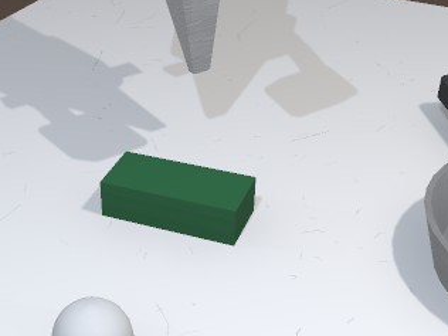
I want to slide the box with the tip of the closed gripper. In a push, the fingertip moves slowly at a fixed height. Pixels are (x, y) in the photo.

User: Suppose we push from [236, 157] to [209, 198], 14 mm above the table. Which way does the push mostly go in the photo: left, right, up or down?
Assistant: down

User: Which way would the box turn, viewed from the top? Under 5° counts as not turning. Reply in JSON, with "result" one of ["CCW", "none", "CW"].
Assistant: {"result": "CW"}
